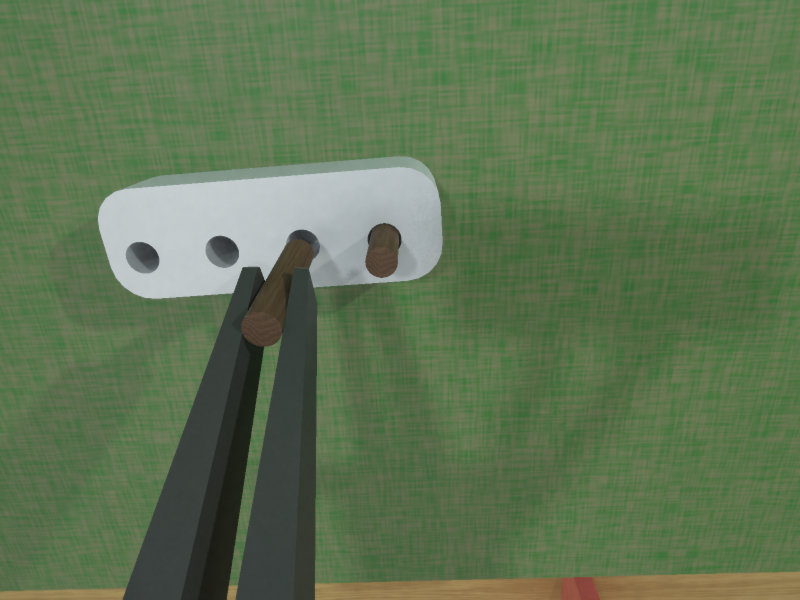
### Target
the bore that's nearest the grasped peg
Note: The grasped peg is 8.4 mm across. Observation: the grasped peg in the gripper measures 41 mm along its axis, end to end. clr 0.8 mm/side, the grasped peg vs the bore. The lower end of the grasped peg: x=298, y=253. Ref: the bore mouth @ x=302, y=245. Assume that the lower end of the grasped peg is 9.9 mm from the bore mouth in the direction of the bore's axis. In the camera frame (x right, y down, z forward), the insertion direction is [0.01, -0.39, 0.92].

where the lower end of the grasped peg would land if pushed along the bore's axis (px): x=305, y=243
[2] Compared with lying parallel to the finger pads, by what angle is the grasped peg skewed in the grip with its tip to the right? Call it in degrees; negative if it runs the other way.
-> 0.2
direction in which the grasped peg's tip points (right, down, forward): [0.02, -0.46, 0.89]
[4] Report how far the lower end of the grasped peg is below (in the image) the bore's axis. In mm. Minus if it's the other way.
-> -1
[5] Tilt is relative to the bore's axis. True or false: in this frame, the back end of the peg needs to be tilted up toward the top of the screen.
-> True
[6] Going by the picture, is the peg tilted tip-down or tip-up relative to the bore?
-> tip-up
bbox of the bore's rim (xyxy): [285, 229, 319, 262]
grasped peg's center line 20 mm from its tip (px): x=283, y=285
